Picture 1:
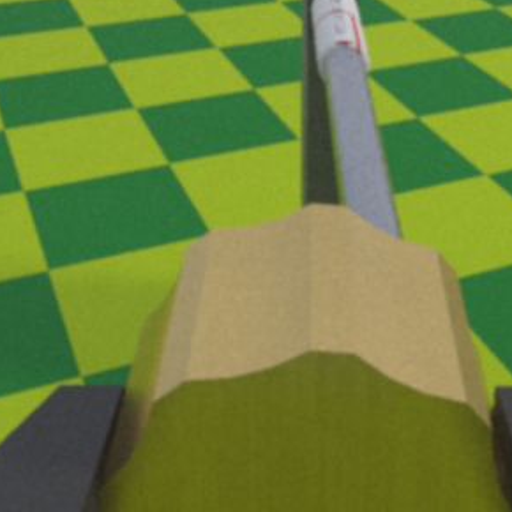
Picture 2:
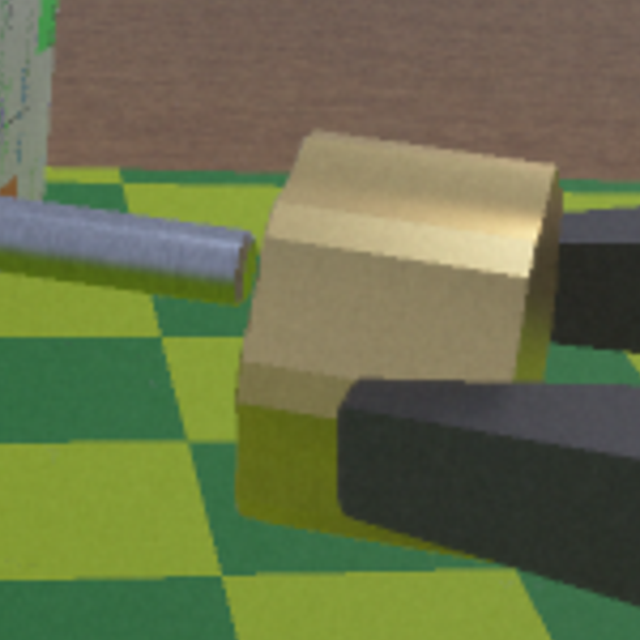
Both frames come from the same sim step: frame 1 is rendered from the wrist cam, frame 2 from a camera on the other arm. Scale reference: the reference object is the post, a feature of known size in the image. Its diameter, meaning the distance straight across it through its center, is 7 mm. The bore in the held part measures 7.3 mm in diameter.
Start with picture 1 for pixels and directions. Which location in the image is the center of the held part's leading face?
x=310, y=347
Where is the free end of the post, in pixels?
x=384, y=303
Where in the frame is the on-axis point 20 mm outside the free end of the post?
x=408, y=437
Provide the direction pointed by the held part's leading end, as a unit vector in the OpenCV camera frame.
[-0.01, -0.39, 0.92]
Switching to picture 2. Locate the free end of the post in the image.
x=250, y=269
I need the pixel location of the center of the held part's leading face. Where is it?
x=286, y=325
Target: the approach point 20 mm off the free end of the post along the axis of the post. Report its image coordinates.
x=462, y=299
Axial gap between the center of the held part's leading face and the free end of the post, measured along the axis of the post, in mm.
5 mm
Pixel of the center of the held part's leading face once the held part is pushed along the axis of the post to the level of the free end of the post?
x=228, y=316
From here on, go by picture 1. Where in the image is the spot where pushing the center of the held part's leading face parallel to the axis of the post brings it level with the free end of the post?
x=309, y=316
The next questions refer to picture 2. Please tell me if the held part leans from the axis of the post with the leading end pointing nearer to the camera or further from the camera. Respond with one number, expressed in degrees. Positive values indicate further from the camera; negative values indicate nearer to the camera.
2
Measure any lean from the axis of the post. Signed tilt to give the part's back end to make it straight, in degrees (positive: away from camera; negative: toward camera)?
+2°
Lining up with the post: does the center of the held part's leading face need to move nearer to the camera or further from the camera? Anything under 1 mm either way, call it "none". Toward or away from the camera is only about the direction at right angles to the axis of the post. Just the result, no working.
Further
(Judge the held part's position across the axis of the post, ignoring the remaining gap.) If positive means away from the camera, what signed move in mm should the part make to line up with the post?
+7 mm
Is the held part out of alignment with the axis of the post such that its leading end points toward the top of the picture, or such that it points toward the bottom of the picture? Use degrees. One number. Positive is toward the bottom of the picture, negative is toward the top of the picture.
-1
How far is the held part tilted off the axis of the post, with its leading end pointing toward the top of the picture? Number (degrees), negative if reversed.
1
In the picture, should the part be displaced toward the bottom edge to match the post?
No
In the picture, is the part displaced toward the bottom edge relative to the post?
Yes
